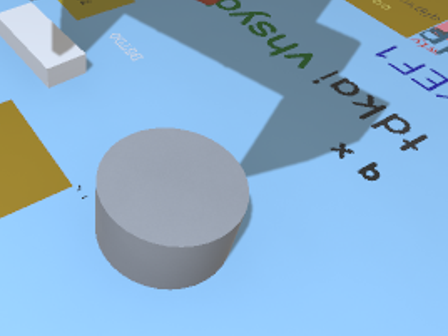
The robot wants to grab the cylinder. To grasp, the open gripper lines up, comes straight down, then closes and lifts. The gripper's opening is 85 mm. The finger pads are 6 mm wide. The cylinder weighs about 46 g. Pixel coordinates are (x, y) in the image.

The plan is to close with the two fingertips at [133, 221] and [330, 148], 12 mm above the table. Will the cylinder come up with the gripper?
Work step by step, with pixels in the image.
Way in: a finger hits the cylinder at [140, 200].
Answer: No.
